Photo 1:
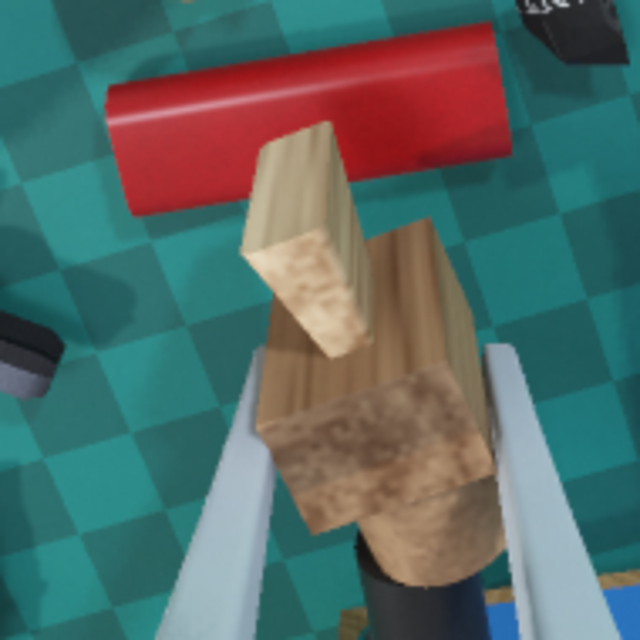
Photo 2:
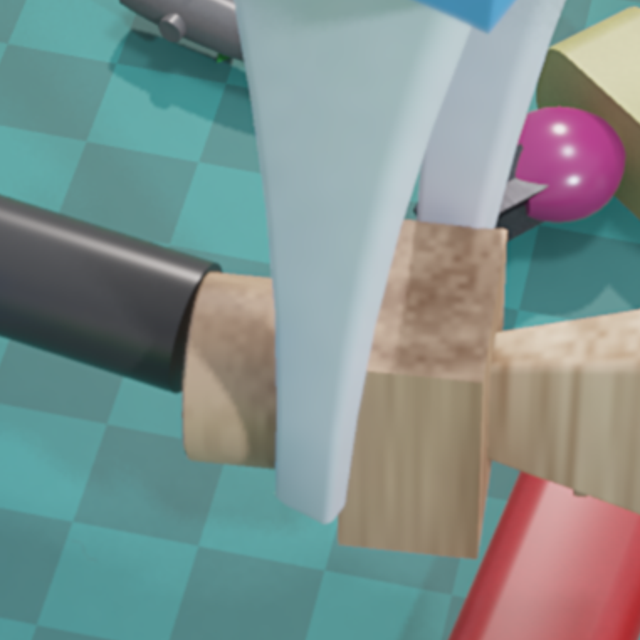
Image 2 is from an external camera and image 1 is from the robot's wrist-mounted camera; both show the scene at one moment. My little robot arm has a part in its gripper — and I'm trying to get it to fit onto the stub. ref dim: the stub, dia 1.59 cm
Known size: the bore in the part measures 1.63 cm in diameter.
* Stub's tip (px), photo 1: [413, 538]
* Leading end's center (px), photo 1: [449, 517]
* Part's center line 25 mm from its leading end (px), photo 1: [377, 366]
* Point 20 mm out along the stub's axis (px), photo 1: [389, 407]
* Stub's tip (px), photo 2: [196, 328]
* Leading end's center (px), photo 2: [199, 366]
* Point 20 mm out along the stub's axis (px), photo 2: [358, 380]
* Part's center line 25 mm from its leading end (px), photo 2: [416, 388]
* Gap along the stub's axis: 2.5 mm
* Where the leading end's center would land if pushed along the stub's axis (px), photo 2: [178, 359]
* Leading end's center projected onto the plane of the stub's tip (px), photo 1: [452, 533]
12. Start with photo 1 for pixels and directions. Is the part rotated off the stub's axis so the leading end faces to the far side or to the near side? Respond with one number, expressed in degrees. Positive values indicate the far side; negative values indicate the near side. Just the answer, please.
2
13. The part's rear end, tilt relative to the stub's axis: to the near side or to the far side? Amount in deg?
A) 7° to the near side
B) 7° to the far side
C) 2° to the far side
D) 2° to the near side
D
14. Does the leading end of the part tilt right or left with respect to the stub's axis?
Right
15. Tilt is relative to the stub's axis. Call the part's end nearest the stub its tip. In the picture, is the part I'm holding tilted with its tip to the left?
No
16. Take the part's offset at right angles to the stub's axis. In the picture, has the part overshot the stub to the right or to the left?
It has overshot to the right.
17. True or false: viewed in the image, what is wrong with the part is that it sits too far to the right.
True
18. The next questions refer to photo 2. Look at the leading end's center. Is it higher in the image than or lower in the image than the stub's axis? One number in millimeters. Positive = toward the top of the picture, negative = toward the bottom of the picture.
-4.0
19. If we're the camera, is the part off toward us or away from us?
toward us
